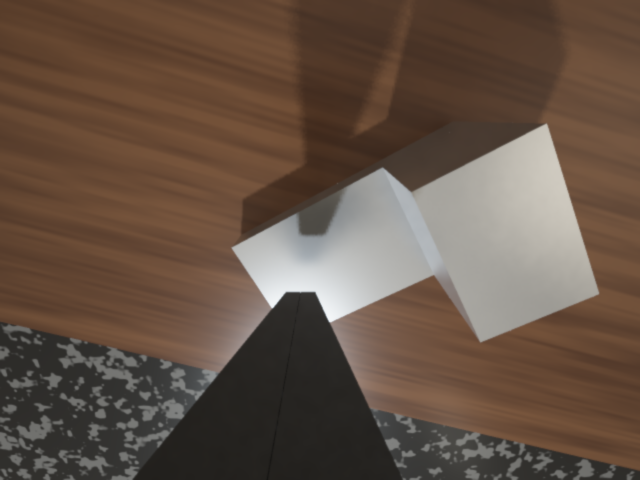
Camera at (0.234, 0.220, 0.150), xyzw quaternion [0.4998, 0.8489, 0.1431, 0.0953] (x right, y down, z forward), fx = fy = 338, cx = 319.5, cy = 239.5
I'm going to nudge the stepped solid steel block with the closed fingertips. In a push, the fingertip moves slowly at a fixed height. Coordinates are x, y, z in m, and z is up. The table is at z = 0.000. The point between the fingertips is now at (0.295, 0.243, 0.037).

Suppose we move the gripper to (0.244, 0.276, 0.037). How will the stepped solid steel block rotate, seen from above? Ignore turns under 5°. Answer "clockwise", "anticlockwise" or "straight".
straight

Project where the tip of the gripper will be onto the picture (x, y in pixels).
(454, 226)

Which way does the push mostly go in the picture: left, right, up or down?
right

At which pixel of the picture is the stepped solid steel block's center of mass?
(412, 230)

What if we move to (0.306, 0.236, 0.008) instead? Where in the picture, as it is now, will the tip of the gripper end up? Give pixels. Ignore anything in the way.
(280, 278)

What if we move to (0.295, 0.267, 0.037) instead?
(355, 326)

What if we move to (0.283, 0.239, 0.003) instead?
(310, 238)

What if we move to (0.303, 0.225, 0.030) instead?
(252, 284)
